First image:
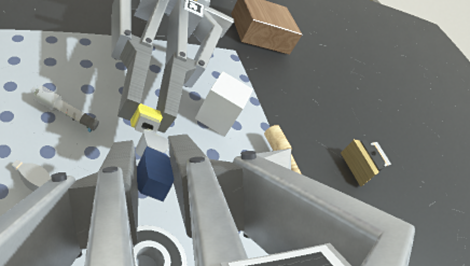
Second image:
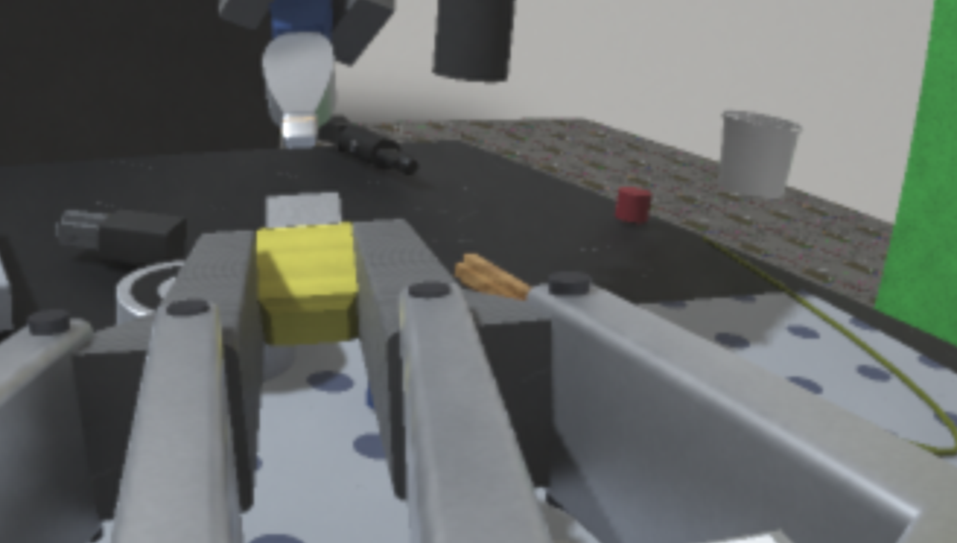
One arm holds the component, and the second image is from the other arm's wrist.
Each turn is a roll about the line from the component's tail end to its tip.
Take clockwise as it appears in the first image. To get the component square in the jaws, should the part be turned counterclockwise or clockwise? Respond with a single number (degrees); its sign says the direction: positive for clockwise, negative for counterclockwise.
-31
